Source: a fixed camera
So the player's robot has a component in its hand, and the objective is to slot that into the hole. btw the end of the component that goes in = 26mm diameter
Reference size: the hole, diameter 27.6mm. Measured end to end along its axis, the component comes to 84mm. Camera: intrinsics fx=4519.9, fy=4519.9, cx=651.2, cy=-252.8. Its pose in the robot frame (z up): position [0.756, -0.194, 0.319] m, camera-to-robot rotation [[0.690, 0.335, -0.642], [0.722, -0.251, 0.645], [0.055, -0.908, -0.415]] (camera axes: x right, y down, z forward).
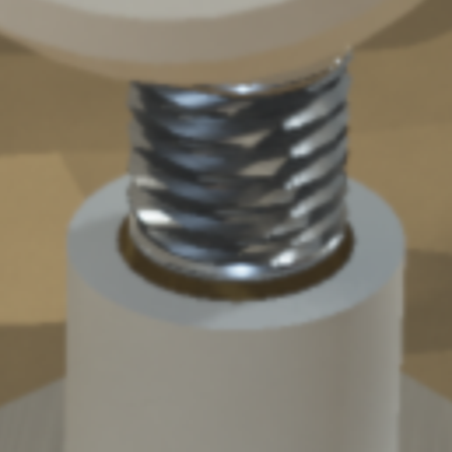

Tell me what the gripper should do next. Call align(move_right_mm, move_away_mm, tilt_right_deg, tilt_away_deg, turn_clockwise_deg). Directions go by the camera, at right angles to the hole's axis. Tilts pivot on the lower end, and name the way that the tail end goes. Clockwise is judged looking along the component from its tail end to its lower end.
align(-0.1, -0.2, 0, 0, 0)
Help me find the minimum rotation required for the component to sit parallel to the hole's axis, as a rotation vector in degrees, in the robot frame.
[0, 0, 0]
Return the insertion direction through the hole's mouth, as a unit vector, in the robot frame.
[0.00, 0.00, -1.00]
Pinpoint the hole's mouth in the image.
[236, 239]
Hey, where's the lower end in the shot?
[237, 229]
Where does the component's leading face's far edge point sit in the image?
[238, 178]
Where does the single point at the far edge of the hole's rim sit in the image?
[237, 179]
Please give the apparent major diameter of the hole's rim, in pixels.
238
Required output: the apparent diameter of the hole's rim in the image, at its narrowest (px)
122
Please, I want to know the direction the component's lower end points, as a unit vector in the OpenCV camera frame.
[-0.05, 0.91, 0.42]
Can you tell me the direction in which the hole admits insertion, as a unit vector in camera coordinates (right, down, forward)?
[-0.05, 0.91, 0.42]
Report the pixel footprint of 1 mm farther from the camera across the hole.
4.5
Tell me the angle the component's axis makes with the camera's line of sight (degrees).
59
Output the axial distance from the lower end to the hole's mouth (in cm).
0.1
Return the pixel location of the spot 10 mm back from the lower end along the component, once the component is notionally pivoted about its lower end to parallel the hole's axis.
[238, 154]
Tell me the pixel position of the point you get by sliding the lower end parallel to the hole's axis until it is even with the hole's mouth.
[236, 238]
